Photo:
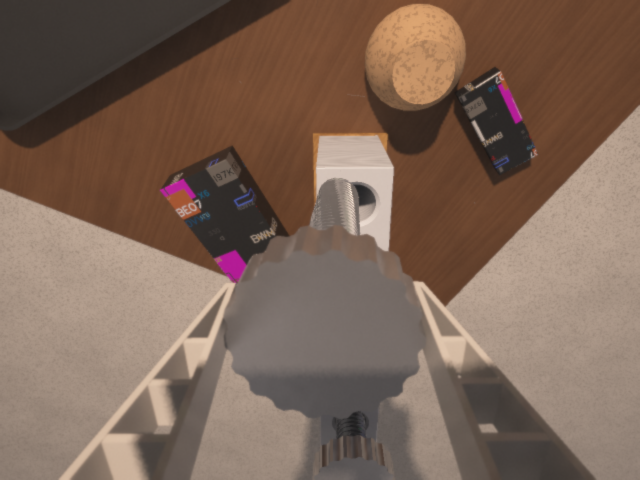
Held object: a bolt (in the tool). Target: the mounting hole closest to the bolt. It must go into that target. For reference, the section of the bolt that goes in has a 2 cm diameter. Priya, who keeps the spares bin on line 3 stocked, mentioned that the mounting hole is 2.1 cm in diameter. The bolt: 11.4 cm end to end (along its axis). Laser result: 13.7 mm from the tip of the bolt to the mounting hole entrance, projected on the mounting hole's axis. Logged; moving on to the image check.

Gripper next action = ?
Swing the bolt's back end 3° right and 2° away from the camera, pivoting on its tip. Shift the bolt 9 mm right and 10 mm away from the camera. Then slide it straight in.
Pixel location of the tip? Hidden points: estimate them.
[337, 197]
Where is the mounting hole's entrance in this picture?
[356, 205]
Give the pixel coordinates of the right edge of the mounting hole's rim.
[376, 202]
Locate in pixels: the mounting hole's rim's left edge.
[335, 207]
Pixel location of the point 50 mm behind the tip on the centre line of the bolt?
[333, 237]
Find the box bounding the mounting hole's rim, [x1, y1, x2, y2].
[335, 185, 376, 223]
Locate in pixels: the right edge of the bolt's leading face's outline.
[356, 195]
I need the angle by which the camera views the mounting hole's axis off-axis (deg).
21°
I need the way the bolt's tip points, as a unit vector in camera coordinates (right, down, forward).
[0.07, -0.39, 0.92]
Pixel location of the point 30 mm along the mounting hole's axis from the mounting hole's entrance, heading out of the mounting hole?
[359, 228]
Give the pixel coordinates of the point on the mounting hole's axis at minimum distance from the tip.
[357, 214]
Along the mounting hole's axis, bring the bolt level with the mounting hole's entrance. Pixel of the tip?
[337, 188]
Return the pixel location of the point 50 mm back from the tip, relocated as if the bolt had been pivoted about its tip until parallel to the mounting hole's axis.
[340, 241]
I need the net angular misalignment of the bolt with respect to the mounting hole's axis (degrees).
4°
